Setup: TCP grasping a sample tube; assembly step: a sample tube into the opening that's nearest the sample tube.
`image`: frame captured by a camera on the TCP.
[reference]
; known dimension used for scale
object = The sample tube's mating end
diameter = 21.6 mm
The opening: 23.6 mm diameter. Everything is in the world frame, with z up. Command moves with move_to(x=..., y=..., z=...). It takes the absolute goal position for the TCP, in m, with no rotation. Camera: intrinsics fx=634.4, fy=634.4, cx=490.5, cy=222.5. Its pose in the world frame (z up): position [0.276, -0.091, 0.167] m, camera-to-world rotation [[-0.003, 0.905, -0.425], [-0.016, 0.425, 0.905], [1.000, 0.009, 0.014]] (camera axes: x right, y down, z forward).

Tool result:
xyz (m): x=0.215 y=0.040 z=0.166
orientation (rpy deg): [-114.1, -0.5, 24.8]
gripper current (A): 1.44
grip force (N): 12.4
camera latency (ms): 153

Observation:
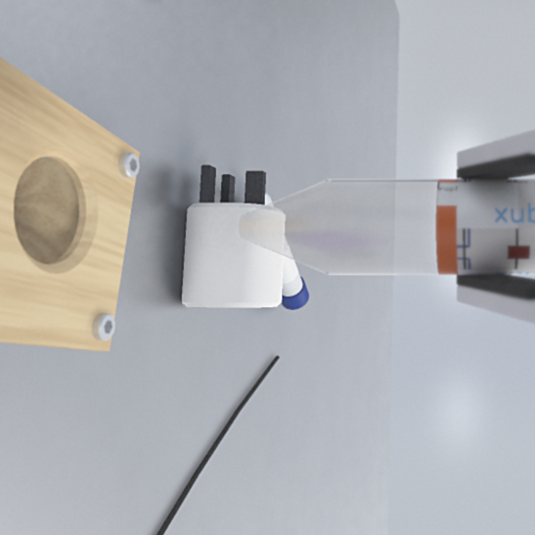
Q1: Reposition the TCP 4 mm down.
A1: move_to(x=0.215, y=0.040, z=0.162)

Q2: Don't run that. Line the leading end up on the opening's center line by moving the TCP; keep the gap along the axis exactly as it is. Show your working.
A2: Now at x=0.215 y=0.040 z=0.166
Move by x=-0.001 y=-0.005 z=0.000
x: 0.215 - 0.001 = 0.214
y: 0.040 - 0.005 = 0.035
z: 0.166 + 0.000 = 0.166
So: move_to(x=0.214, y=0.035, z=0.166)
